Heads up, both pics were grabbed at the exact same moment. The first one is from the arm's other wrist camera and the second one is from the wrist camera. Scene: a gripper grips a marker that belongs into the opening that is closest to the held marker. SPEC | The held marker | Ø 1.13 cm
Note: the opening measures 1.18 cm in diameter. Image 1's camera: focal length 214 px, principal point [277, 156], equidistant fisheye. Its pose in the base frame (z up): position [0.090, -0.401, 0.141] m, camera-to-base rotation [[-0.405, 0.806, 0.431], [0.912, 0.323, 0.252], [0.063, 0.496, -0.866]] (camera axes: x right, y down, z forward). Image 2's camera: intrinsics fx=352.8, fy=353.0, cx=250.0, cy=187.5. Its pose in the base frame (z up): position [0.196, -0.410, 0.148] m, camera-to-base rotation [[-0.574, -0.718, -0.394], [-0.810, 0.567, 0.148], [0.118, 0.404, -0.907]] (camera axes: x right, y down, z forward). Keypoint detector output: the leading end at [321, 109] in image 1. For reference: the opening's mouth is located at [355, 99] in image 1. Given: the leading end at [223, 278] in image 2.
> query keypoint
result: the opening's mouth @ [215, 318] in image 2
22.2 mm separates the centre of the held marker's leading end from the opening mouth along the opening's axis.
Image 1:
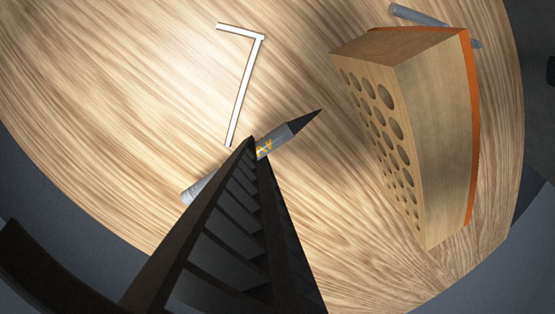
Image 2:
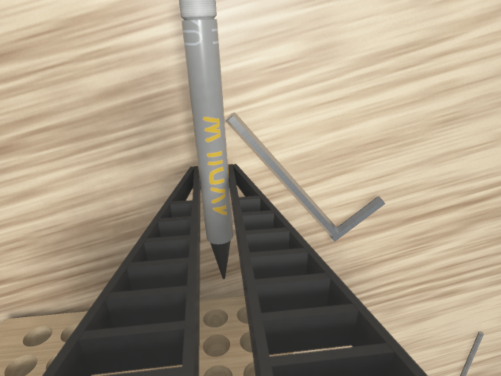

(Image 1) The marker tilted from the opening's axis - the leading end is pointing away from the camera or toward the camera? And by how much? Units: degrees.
away, 2°
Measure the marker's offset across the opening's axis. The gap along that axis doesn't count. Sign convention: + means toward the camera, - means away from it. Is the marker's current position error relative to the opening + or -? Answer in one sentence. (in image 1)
The error is +.
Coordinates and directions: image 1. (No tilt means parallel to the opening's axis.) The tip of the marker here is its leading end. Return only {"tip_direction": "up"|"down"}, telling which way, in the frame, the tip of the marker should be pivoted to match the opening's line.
{"tip_direction": "down"}
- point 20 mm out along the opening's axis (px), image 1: [328, 114]
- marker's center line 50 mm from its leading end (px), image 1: [255, 151]
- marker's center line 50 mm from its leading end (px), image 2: [214, 178]
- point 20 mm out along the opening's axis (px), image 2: [212, 284]
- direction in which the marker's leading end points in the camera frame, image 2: [0.04, 0.89, 0.45]
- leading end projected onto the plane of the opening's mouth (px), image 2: [226, 316]
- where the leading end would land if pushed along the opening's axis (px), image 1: [351, 92]
